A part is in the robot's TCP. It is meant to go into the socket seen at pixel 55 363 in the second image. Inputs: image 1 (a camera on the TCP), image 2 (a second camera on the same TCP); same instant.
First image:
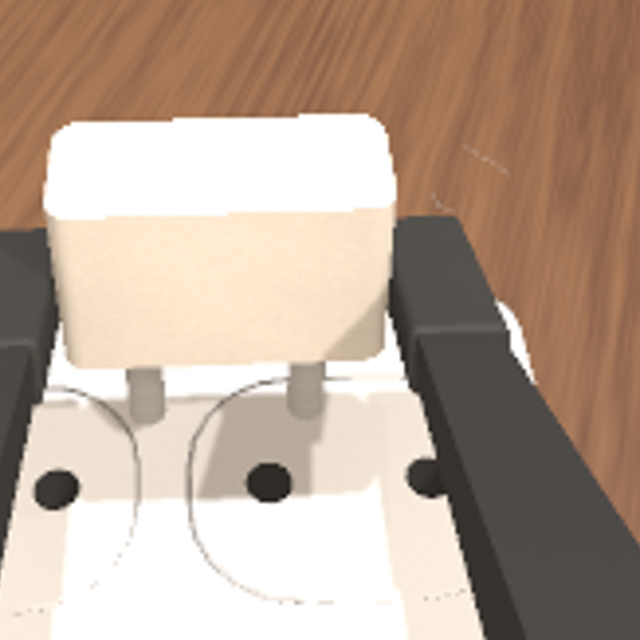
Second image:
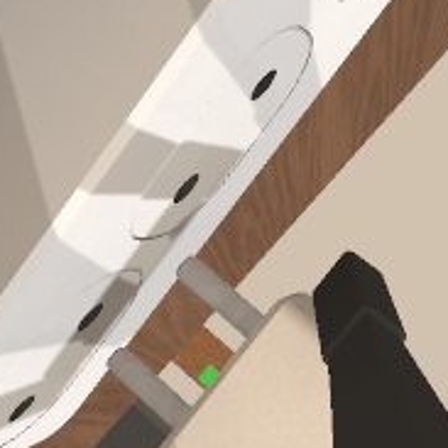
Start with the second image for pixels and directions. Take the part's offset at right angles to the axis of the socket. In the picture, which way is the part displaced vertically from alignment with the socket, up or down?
Up

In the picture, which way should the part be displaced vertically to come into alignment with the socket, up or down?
Down
